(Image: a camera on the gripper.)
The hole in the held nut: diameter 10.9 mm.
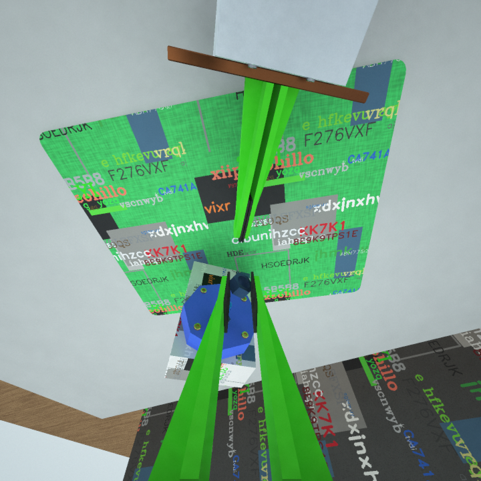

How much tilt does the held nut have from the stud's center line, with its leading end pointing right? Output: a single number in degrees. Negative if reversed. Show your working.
Leading end at [236, 288]
10 mm back along its center line: [245, 280]
If it were straight, that would be at [241, 279]
The difference has a component of 4.3 px right
At about 1.37 px/mm, that's 4.3 / 1.37 = 3.1 mm
Its back end leans asin(3.1 / 10) = 18° that way, so its leading end points left
=> -18
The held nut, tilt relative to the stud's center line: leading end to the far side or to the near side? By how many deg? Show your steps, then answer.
Leading end at [236, 288]
10 mm back along its center line: [245, 280]
If it were straight, that would be at [241, 279]
The difference has a component of 1.1 px to the far side
At about 0.92 px/mm, that's 1.1 / 0.92 = 1.2 mm
Its back end leans asin(1.2 / 10) = 7° that way, so its leading end points to the near side
=> near side, 7°
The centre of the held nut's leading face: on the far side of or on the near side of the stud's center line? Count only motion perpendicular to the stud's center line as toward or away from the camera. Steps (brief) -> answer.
Leading end at [236, 288], stud at [226, 303]
Gap along the axis ≈ 24.2 mm
Pushed straight on, it lands at [228, 308]
Its miss has a component of 3.1 px to the near side
Scale that way ≈ 0.97 px/mm
Offset = 3.1 / 0.97 = 3.2 mm
=> near side
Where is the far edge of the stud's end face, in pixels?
[228, 299]
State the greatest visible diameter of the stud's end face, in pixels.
12 px
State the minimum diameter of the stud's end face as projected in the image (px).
9 px
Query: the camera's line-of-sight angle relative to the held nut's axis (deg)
55°
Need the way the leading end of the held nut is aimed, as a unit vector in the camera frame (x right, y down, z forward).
[-0.61, 0.67, 0.43]
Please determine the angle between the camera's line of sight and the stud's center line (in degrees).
41°
